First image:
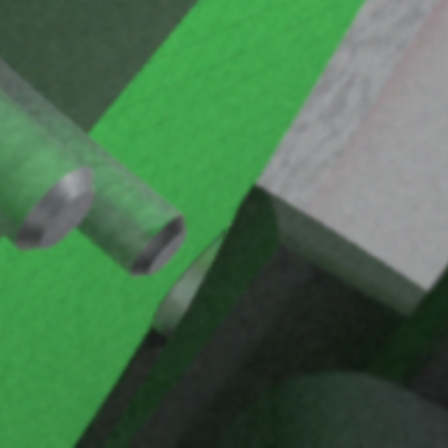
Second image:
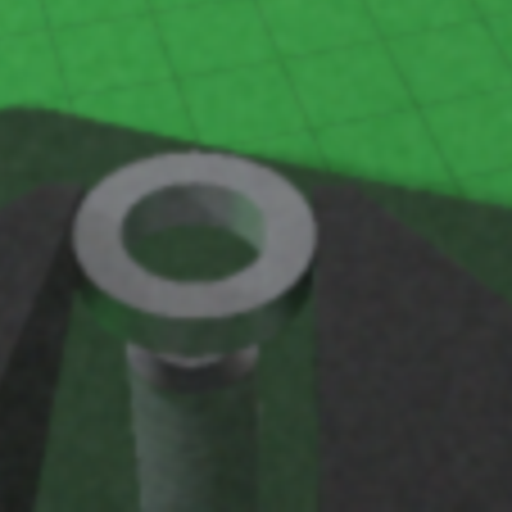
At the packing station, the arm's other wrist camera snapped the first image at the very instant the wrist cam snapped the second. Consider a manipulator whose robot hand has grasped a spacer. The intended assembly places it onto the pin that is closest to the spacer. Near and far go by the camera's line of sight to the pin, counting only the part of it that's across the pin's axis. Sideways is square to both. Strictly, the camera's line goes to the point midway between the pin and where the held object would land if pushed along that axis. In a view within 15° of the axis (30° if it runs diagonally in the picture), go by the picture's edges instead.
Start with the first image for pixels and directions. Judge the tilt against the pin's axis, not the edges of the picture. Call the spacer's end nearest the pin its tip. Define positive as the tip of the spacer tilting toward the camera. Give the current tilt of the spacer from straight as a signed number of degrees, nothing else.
2

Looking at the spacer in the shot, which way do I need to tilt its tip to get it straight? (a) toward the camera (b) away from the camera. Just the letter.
b

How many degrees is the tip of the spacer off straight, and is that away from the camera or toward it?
2°, toward the camera

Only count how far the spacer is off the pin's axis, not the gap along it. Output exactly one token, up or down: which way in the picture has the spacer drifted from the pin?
up

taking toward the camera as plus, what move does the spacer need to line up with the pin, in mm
+2.8 mm
